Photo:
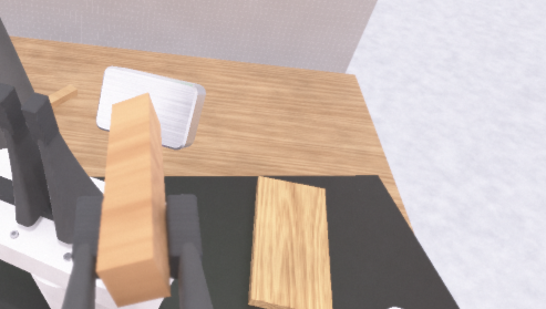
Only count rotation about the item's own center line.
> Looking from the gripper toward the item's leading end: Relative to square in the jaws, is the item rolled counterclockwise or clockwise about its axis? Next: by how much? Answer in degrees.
19° counterclockwise

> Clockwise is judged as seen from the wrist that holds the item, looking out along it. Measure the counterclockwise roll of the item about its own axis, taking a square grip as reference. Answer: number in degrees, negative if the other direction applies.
19

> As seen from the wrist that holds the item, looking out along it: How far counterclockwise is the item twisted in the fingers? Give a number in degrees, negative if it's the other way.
19

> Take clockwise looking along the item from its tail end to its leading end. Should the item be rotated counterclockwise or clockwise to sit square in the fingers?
clockwise
